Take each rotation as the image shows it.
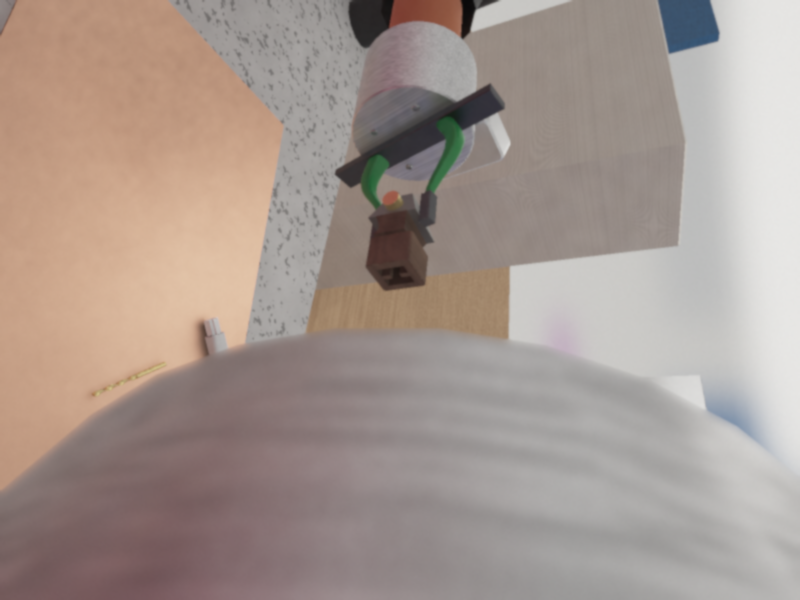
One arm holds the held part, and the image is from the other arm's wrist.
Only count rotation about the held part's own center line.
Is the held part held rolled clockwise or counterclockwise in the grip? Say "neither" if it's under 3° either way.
clockwise

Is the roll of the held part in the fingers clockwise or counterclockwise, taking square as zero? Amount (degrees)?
clockwise, 16°
